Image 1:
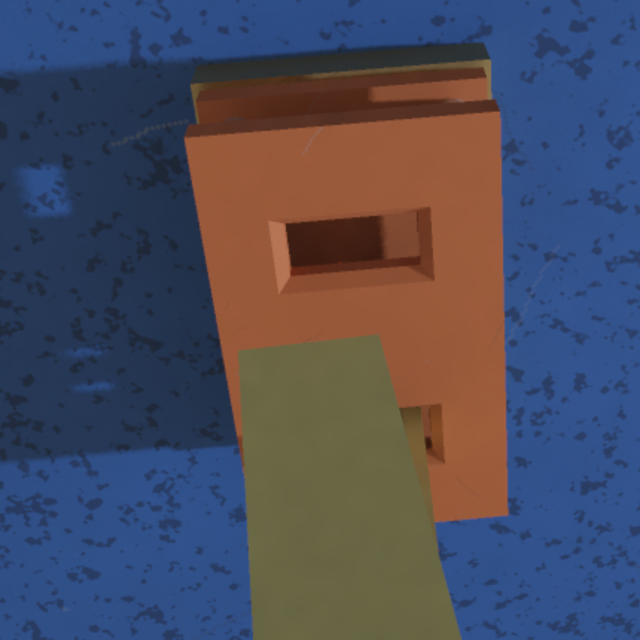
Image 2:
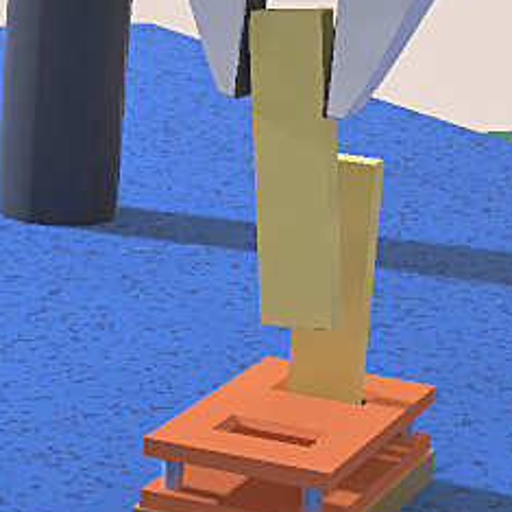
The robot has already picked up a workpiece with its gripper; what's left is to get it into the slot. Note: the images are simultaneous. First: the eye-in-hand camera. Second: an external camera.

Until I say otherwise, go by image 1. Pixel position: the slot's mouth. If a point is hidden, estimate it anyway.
(353, 251)

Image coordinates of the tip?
(310, 362)

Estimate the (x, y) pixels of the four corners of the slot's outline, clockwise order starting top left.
(282, 230), (418, 218), (421, 271), (289, 283)

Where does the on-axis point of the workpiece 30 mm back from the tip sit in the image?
(341, 560)

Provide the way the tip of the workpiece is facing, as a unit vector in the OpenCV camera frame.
[-0.18, -0.41, 0.89]

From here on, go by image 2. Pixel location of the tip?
(301, 324)

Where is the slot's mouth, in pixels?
(270, 430)

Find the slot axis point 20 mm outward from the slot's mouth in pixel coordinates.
(277, 347)

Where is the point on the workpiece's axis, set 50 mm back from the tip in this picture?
(293, 104)

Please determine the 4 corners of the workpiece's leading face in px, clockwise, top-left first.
(260, 325), (272, 319), (342, 323), (330, 330)

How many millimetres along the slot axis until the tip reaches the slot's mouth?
26.8 mm

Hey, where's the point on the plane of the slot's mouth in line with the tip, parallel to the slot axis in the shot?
(291, 436)

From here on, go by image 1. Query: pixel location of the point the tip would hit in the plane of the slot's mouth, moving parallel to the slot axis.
(313, 246)

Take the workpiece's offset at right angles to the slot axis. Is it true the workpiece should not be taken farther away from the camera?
No

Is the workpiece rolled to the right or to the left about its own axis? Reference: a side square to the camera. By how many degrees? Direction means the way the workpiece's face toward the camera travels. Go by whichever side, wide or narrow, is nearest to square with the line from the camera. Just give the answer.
Right, 5°

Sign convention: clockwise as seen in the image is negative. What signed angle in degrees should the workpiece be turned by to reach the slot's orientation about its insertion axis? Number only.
4

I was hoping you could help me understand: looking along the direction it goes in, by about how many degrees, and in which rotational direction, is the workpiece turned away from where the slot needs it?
4° clockwise
